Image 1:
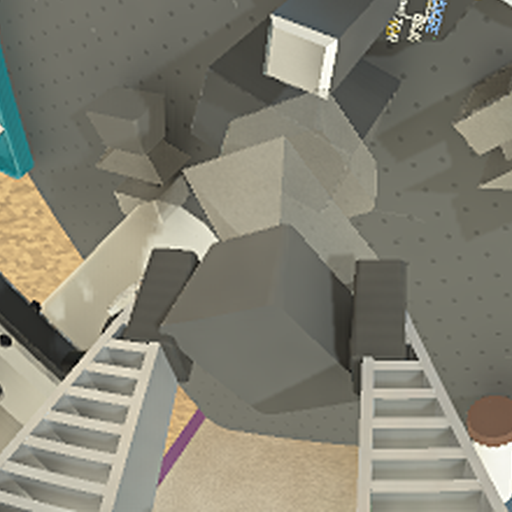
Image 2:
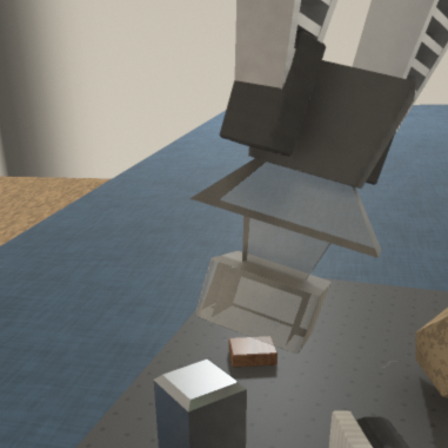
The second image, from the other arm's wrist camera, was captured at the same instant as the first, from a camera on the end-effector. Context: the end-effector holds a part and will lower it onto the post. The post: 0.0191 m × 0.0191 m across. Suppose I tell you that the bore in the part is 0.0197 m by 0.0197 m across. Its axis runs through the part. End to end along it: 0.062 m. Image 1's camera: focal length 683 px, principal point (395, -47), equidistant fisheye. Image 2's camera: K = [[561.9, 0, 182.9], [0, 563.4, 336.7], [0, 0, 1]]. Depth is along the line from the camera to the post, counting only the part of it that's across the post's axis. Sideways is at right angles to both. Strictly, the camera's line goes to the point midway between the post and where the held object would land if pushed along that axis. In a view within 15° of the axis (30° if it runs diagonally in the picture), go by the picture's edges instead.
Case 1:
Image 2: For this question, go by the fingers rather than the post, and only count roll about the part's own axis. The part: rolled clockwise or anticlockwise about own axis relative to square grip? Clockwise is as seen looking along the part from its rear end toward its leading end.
Anticlockwise
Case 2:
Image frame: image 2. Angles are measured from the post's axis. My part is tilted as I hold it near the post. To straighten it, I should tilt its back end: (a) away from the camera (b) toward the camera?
b
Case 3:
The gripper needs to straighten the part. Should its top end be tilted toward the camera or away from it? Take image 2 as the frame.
toward
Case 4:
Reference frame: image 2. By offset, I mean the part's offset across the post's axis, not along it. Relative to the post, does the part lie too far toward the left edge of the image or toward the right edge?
It lies too far toward the right edge.
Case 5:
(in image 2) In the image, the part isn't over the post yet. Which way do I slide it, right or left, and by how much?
Left, 15.6 mm
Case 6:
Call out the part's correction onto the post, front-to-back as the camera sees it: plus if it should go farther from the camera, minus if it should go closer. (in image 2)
+1.2 mm
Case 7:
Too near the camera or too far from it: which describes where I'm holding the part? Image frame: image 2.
Too near the camera.
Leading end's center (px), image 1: (303, 144)
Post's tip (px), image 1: (295, 61)
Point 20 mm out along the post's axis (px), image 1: (258, 99)
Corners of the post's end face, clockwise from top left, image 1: (273, 26), (326, 47), (317, 95), (266, 74)
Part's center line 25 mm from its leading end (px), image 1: (291, 220)
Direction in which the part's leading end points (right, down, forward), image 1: [0.00, -0.43, 0.90]
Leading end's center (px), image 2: (256, 324)
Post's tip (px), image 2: (199, 378)
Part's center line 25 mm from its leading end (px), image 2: (287, 231)
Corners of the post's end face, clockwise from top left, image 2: (162, 374), (206, 359), (236, 381), (190, 399)
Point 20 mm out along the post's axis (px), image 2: (197, 313)
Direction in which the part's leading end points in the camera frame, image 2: [-0.26, 0.91, 0.31]
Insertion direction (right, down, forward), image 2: [0.04, 0.88, 0.47]
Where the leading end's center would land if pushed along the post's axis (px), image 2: (255, 380)
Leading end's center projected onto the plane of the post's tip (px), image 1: (332, 108)
